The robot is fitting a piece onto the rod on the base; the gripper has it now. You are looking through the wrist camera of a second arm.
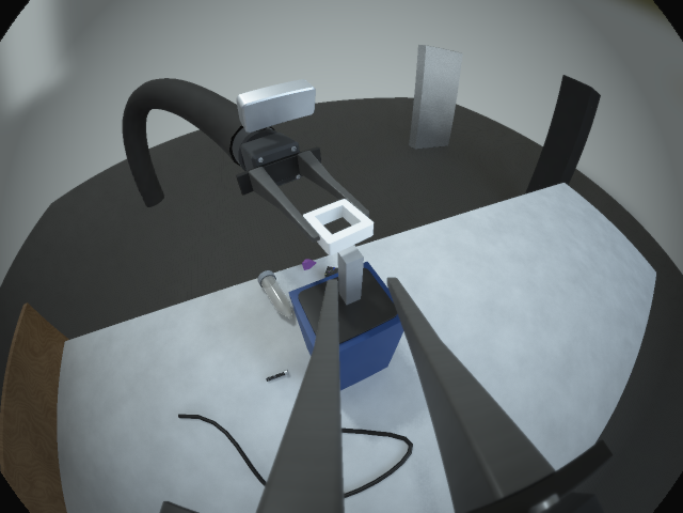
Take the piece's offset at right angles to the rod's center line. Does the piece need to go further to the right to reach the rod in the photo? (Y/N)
Y
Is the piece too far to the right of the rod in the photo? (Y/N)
N
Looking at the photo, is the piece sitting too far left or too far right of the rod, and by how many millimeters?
Too far left, 8.3 mm
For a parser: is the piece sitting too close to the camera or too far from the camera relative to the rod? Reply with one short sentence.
It is too far from the camera.
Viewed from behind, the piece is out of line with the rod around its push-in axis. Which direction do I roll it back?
Clockwise
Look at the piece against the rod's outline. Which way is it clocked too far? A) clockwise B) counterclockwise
B
